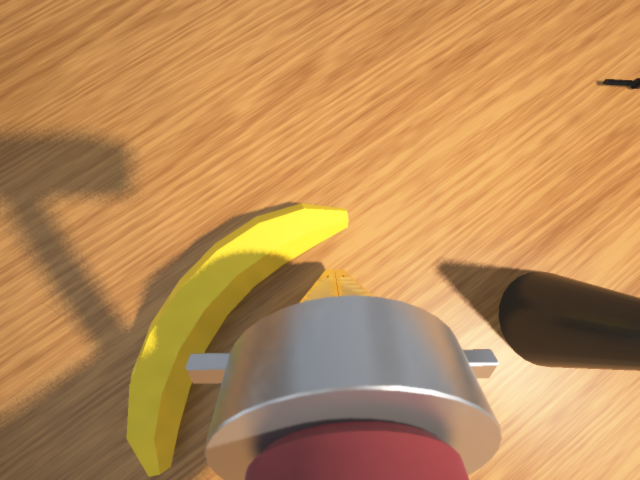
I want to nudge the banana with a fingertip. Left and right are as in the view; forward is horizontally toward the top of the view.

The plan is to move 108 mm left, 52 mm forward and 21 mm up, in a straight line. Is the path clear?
No

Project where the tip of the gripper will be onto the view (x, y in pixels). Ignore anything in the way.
(83, 151)

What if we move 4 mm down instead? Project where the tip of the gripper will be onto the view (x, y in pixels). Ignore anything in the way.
(333, 276)

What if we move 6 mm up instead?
(335, 276)
